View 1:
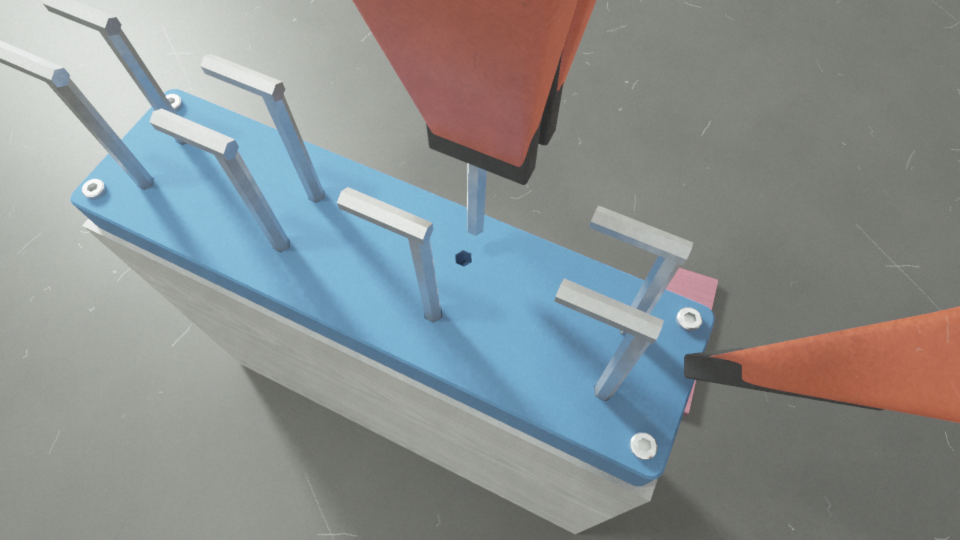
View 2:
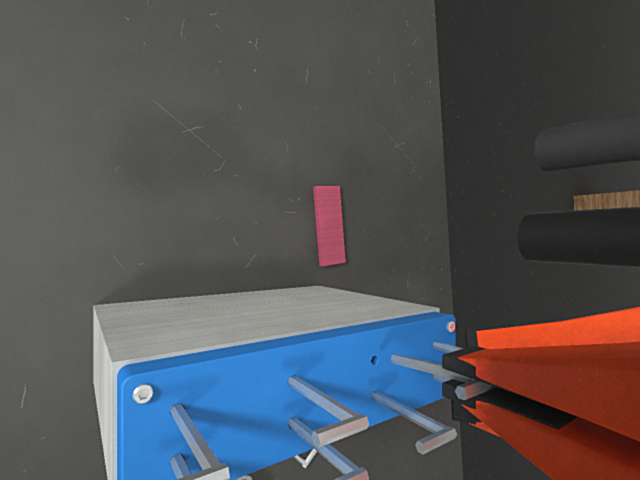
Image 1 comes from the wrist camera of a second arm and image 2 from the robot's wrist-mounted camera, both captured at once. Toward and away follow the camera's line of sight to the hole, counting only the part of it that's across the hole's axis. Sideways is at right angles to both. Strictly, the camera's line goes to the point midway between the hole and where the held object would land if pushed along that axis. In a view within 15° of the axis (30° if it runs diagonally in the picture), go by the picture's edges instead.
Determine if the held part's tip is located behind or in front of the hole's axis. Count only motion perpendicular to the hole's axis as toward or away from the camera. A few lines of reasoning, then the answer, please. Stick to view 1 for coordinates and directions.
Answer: View 1: tip at (475, 229), hole at (463, 258)
View 2: tip at (393, 358), hole at (374, 360)
Let g be the gap along the axis, d the offset away from view 1's camera, and s the offset to the right in view 1
s ≈ 2.8 mm
In view 1 it looks 6.3 mm out along the axis: 0.46 g + 0.89 d - 0.02 s = 6.3
In view 2 it looks 7.0 mm out along the axis: 0.72 g - 0.56 d + 0.41 s = 7.0
Solving: g = 9.8 mm, d = 2.1 mm
Answer: behind
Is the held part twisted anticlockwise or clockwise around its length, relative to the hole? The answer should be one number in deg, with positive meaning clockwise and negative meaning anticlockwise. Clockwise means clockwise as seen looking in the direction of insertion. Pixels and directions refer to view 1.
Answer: 0
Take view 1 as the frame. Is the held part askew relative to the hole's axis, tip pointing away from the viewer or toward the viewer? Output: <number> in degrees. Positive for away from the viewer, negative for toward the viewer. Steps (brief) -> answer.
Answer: If it were straight, the held part would be seen about 30° from end-on
It's seen about 35° from end-on
Its tail end leans 35 - 30 = 5° away from the viewer, so its tip points toward the viewer
Answer: -5
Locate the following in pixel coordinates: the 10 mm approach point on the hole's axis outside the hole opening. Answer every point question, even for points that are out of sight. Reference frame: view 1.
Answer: (462, 237)
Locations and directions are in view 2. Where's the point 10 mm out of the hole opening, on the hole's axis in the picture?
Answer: (391, 367)
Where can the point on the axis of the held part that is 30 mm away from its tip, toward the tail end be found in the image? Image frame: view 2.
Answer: (457, 374)
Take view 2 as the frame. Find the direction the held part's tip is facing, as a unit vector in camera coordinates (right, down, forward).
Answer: [-0.55, 0.09, 0.83]
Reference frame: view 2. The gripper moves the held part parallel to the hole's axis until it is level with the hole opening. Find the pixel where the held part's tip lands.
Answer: (377, 352)
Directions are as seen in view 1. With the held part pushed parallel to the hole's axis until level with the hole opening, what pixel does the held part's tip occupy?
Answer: (475, 250)
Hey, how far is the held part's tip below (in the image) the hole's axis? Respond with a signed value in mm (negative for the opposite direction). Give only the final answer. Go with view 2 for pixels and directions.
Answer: -3.5
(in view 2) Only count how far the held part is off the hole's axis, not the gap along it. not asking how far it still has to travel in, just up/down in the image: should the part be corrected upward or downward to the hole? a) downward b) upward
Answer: a
